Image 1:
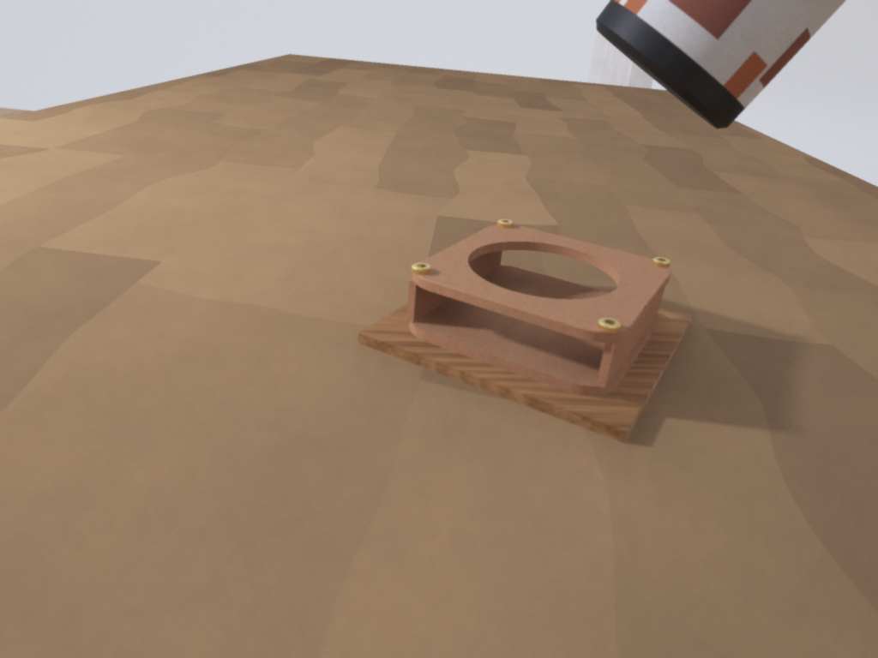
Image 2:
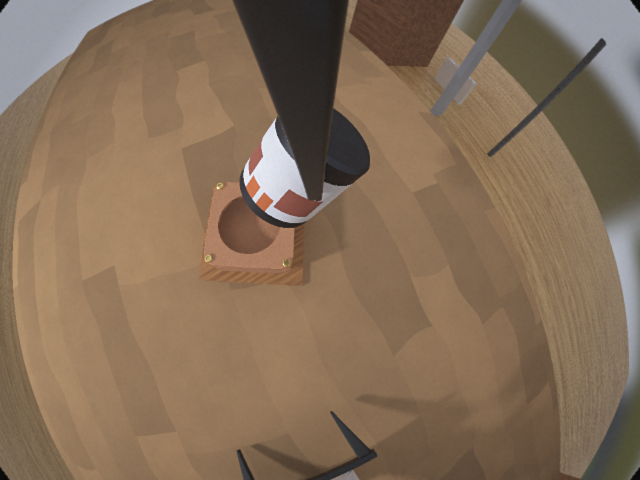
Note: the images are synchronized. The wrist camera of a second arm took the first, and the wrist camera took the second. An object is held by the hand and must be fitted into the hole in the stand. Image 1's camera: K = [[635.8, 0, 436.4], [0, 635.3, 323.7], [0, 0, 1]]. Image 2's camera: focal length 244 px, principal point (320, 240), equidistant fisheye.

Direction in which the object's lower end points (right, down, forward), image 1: [-0.57, 0.69, 0.44]
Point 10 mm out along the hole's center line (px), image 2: (247, 218)

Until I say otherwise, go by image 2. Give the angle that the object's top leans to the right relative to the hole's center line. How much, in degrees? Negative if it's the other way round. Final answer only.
30
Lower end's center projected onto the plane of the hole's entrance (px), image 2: (278, 231)
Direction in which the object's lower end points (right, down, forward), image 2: [-0.59, 0.41, 0.69]
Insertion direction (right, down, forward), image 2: [-0.14, 0.30, 0.94]
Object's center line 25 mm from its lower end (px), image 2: (298, 167)
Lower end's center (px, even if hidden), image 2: (277, 192)
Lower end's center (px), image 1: (656, 79)

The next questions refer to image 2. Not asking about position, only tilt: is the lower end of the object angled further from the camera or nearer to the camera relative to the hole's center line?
Nearer
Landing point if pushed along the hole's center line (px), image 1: (609, 292)

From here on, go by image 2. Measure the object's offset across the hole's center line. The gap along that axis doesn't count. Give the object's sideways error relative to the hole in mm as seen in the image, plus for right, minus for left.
+24.7 mm

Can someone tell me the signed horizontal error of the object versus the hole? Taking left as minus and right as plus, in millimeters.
+24.7 mm
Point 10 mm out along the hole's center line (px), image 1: (547, 242)

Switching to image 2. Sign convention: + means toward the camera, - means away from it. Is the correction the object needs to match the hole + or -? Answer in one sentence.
The correction is -.

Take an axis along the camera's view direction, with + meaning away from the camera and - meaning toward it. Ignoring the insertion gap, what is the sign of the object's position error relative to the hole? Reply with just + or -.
-
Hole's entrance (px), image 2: (248, 222)
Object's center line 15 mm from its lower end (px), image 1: (693, 35)
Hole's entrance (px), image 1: (543, 267)
